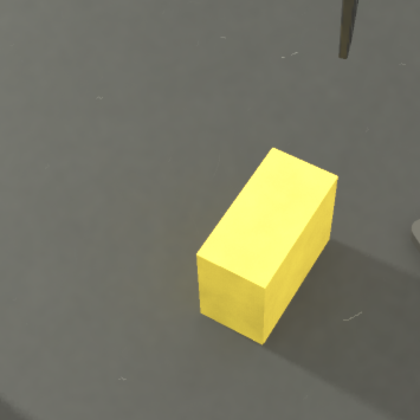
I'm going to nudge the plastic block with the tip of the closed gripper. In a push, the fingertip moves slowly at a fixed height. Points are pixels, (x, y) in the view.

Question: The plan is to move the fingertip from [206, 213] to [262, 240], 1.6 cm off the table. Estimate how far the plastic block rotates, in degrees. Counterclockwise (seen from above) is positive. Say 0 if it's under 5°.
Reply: -6
